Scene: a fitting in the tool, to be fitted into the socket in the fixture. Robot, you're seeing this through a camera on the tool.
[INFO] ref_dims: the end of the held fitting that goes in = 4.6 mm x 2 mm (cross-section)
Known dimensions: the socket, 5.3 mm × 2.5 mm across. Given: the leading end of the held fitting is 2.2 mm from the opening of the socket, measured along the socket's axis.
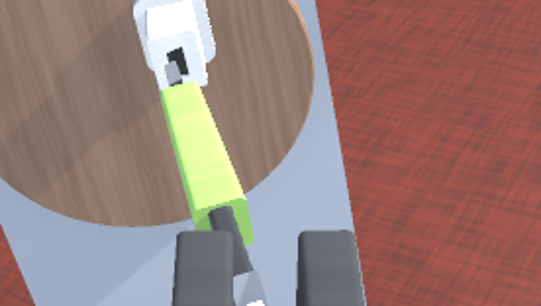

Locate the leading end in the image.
(171, 70)

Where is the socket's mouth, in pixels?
(177, 62)

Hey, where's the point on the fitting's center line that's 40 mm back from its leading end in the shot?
(231, 249)

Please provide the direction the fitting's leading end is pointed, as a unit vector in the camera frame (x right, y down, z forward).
[-0.23, -0.63, 0.74]

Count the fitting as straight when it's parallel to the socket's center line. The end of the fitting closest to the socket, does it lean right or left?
It leans left.

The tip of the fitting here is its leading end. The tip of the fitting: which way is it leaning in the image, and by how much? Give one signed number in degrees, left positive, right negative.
8.5°

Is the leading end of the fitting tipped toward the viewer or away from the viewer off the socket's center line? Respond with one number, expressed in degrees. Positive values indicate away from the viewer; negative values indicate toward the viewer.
-4.7

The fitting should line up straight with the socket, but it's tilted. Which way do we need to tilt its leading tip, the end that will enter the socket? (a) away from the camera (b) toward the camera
a
